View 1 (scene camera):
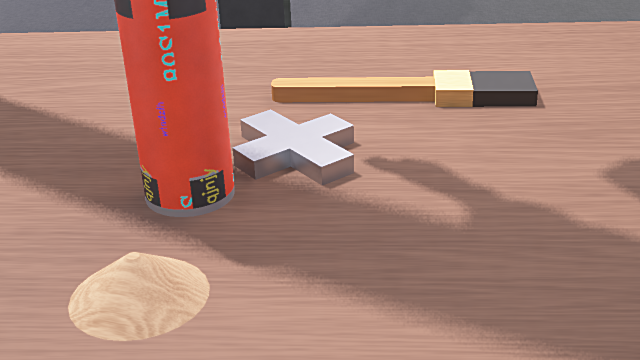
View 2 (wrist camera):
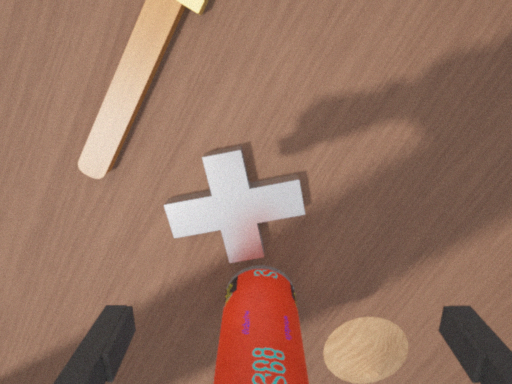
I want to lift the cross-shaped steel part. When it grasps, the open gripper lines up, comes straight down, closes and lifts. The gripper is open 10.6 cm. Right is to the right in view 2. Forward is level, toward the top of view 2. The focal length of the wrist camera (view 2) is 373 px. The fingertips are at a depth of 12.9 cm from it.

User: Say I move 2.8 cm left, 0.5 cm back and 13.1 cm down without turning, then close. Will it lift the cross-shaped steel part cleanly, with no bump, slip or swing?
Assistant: Yes

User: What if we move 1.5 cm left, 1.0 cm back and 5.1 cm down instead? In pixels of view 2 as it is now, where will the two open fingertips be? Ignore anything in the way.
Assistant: (138, 264) and (357, 264)

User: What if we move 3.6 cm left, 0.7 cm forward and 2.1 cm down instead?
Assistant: (57, 267) and (325, 267)

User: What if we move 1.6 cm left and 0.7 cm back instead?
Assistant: (92, 333) and (391, 334)
